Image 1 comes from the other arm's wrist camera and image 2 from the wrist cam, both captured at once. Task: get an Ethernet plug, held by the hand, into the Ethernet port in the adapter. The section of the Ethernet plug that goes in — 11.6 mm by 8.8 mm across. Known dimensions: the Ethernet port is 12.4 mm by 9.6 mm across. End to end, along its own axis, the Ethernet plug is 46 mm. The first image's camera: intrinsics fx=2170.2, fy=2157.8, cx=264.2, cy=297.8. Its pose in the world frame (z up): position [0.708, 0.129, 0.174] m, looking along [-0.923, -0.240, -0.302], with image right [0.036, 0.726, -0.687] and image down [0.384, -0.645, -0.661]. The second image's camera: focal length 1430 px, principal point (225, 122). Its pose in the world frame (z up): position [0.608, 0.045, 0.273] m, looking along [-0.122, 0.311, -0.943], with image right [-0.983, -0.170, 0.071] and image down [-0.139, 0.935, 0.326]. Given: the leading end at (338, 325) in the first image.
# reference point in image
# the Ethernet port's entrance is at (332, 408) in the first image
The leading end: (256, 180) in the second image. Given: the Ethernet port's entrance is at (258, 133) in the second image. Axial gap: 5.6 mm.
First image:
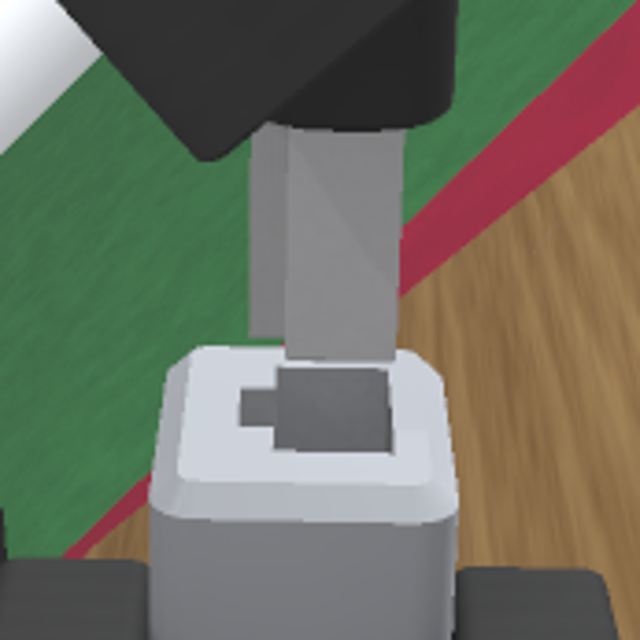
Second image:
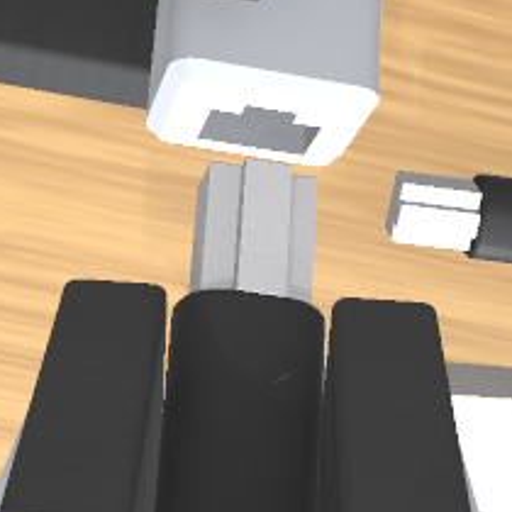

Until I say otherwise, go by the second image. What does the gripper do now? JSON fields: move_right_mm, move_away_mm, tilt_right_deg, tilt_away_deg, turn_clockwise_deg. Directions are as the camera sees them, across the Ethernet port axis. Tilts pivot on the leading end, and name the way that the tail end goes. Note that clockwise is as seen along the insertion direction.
{"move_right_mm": -0.1, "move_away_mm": -0.3, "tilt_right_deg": 0, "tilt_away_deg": 0, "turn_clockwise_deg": 0}
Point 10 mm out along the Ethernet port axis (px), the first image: (336, 260)
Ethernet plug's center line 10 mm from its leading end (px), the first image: (342, 173)
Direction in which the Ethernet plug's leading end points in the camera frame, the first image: [-0.01, 0.92, 0.38]
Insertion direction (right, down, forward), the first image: [-0.01, 0.92, 0.38]
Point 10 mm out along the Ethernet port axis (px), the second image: (253, 216)
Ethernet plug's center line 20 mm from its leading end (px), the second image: (245, 358)
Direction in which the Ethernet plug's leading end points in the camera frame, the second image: [0.07, -0.89, 0.46]
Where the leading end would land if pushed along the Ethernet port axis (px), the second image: (259, 134)
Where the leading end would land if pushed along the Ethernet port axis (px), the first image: (336, 407)
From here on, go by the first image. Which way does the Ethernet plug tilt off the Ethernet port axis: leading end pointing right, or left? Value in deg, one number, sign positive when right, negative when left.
0
